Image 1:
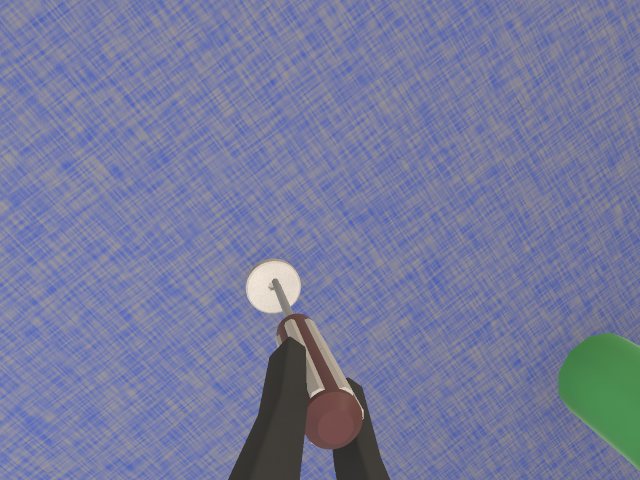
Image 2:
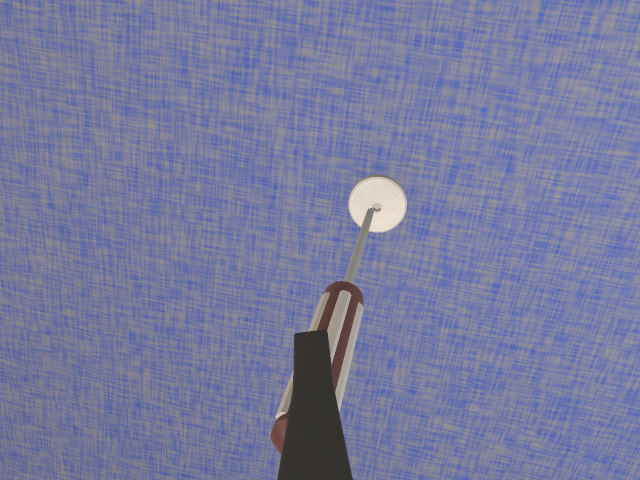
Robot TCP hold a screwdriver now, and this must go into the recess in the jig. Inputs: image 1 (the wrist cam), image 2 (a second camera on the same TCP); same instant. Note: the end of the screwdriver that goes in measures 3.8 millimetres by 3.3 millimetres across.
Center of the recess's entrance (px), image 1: (272, 286)
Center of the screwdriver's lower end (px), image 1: (275, 281)
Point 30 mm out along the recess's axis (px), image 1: (279, 306)
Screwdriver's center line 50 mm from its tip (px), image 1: (285, 307)
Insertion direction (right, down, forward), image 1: [-0.20, -0.23, 0.95]
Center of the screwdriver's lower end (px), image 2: (370, 211)
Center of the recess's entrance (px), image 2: (376, 207)
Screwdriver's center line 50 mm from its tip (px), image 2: (356, 255)
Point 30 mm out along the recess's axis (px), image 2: (373, 227)
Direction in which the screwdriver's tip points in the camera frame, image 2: [0.20, -0.42, 0.89]
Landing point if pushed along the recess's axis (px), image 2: (370, 210)
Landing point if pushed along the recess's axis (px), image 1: (274, 280)

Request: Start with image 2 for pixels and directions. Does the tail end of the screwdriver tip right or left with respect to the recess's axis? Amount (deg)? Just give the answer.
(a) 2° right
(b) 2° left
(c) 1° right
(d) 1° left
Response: b

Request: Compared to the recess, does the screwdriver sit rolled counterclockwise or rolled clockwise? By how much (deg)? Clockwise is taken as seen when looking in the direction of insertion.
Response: Can't tell exactly from this view: probably between 22° clockwise and 11° counterclockwise. A closer look or another angle would help.

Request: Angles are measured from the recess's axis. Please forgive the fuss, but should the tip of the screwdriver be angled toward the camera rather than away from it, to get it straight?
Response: No

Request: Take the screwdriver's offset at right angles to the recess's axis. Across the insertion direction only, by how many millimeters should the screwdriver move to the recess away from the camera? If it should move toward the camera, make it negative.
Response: -1.9 mm

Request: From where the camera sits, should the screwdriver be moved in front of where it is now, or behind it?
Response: in front

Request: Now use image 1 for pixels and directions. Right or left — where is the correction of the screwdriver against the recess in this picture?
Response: Left

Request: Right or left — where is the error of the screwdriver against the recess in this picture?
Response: Right
